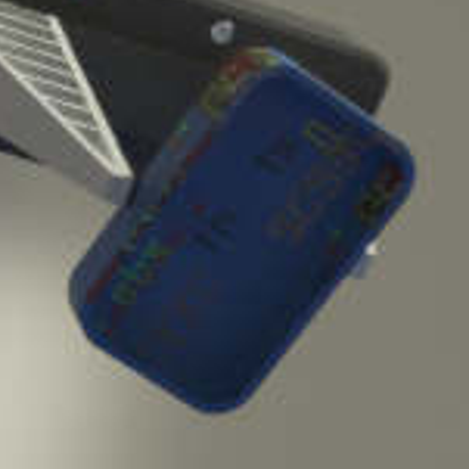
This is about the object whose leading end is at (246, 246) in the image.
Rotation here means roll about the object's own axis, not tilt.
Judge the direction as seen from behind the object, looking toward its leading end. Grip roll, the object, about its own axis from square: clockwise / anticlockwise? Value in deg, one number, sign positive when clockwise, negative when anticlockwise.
-16

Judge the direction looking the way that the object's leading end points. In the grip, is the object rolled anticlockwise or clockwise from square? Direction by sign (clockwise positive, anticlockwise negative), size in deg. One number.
-16

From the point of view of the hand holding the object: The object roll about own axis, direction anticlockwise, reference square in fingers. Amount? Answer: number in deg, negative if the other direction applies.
+16

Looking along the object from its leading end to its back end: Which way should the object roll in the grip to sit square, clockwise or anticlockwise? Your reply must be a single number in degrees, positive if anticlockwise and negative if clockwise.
+16
